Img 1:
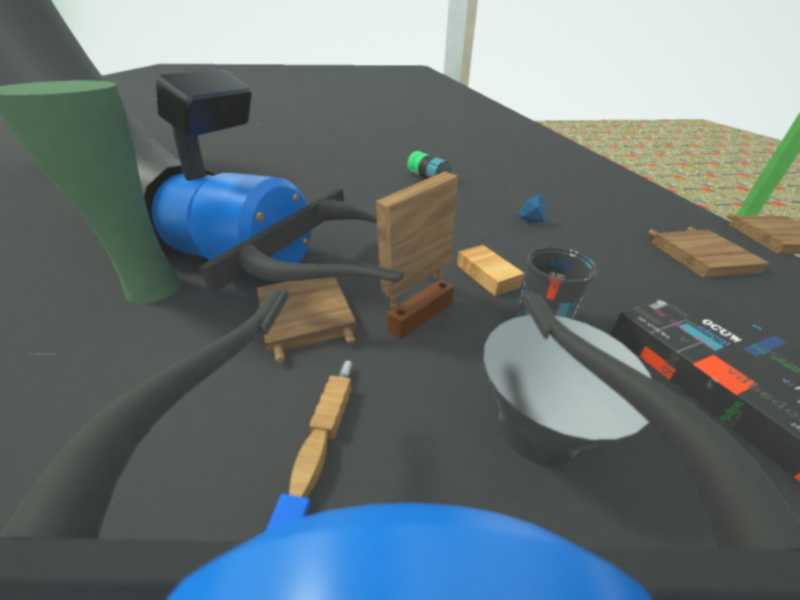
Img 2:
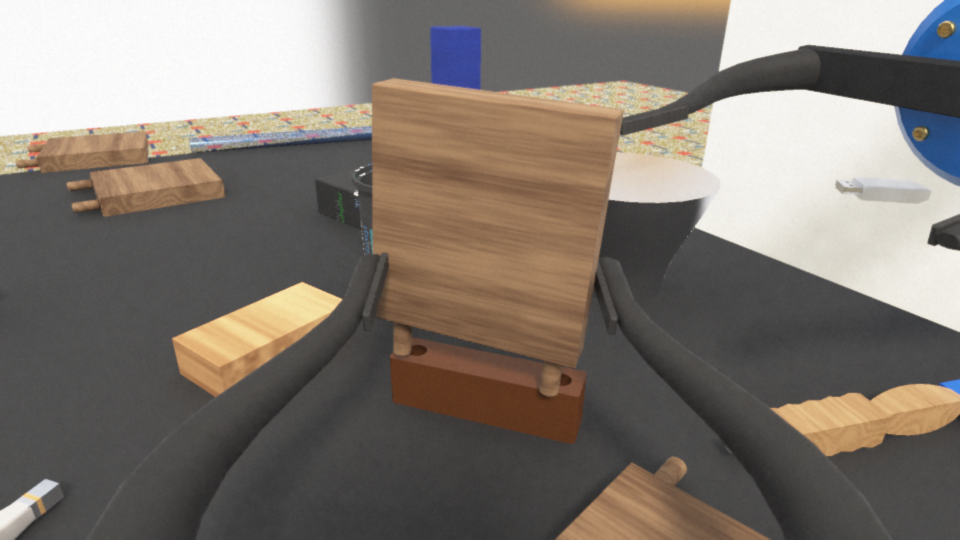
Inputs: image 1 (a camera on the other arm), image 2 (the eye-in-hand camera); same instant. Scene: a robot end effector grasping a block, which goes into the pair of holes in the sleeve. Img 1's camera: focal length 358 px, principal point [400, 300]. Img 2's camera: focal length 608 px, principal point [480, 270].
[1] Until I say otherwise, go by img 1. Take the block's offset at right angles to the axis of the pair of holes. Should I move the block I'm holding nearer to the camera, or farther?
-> I should move it nearer.
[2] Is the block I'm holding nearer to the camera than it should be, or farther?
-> It's farther than it should be.
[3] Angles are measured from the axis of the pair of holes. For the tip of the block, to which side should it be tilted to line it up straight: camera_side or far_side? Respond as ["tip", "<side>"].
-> ["tip", "camera_side"]
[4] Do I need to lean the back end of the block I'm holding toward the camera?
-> No.
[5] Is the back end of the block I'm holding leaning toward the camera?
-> Yes.
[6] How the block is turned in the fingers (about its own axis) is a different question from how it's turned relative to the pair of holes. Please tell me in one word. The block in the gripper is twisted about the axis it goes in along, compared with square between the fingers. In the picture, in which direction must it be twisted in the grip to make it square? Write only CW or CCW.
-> CCW
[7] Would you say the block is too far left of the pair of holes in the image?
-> Yes
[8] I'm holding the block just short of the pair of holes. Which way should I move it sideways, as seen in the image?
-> Right.
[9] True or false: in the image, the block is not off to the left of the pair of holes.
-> False
